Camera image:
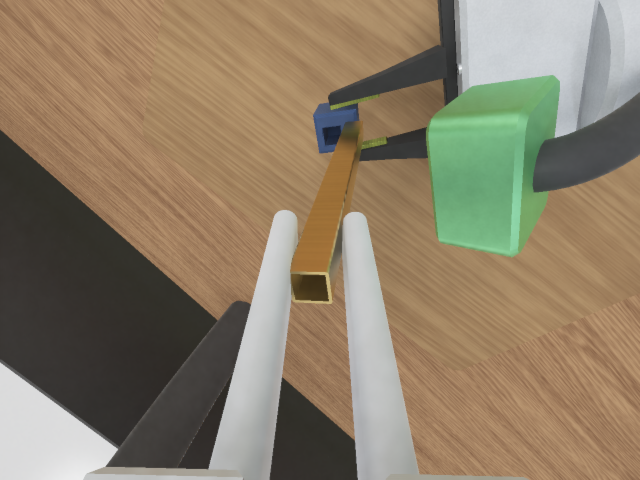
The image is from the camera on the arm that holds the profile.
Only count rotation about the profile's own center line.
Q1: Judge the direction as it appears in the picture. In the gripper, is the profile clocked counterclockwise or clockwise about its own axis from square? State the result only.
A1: Counterclockwise
